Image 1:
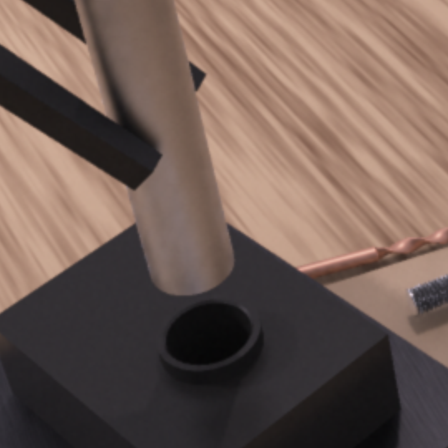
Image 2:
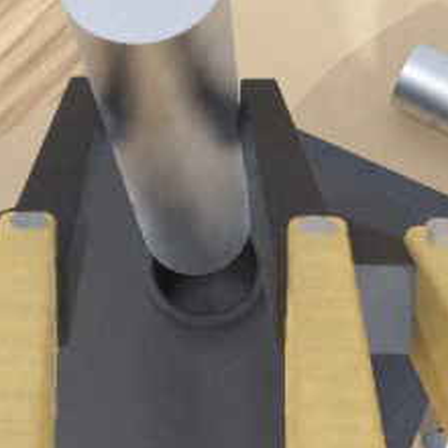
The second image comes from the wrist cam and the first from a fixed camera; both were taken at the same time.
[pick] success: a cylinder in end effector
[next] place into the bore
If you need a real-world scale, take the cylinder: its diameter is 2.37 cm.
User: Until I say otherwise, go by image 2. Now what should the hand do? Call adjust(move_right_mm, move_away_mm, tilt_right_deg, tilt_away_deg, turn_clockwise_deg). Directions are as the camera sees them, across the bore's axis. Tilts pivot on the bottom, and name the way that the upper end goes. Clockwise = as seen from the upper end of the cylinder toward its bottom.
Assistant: adjust(0.2, -0.3, 0, 0, 0)
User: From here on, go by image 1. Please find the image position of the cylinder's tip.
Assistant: [192, 265]
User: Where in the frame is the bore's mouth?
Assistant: [208, 331]
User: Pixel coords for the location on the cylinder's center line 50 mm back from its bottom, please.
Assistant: [156, 124]
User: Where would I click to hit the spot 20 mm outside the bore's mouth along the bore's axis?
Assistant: [194, 280]
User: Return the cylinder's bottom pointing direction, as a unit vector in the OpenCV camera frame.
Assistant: [0.13, 0.80, 0.58]
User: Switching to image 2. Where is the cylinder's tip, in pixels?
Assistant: [195, 221]
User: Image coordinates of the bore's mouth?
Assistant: [204, 260]
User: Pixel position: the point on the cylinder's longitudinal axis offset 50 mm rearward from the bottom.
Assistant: [173, 120]
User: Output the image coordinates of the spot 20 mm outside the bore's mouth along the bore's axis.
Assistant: [198, 231]
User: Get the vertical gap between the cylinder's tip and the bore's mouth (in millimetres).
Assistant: 25.4 mm
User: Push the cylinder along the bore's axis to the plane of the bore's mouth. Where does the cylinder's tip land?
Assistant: [203, 259]
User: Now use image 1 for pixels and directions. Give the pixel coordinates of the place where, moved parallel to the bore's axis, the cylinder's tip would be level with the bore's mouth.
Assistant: [209, 331]
